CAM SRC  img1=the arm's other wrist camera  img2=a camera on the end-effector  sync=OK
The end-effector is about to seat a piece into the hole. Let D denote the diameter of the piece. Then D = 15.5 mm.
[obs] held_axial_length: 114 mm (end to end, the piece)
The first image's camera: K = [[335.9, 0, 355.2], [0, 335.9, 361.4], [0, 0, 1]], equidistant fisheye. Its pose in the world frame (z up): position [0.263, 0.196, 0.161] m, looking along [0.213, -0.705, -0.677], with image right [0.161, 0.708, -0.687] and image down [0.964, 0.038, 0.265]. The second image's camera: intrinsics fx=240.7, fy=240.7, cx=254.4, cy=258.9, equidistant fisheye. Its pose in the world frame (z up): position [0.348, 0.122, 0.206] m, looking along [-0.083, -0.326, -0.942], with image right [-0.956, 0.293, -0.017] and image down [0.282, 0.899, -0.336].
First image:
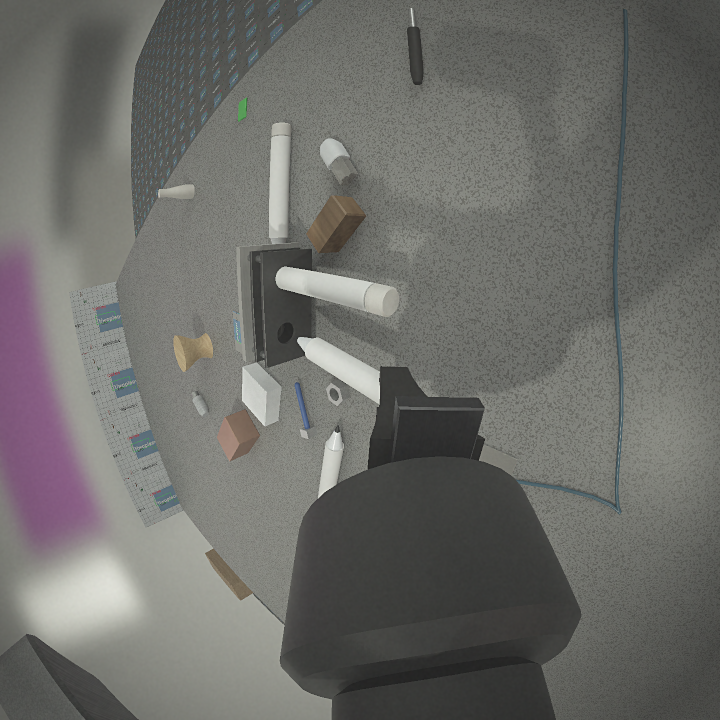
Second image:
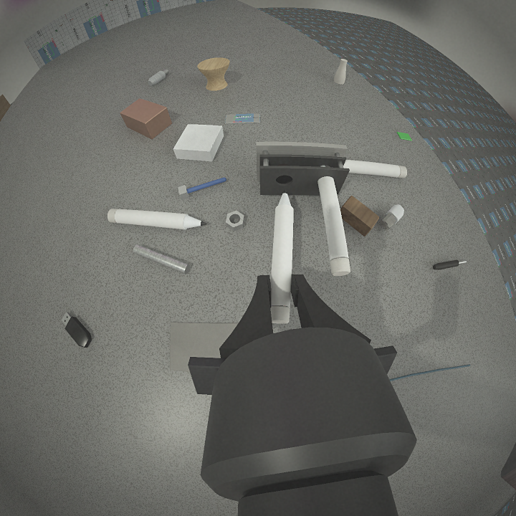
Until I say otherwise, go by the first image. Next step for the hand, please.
Swing the piece's tail end 6 degrees up in the image and 2 degrees towards the camera, pivoting on its leading end. Then guide it straight in.
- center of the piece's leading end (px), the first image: (295, 337)
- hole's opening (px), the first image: (286, 333)
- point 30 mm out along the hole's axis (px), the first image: (313, 344)
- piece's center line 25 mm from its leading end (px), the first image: (318, 351)
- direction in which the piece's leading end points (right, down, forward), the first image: [-0.71, -0.40, 0.58]
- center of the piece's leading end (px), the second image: (285, 190)
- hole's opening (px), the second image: (284, 180)
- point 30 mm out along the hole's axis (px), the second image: (286, 208)
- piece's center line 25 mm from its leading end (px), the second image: (284, 213)
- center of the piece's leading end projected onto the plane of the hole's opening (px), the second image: (284, 180)
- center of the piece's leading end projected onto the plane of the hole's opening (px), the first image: (286, 333)
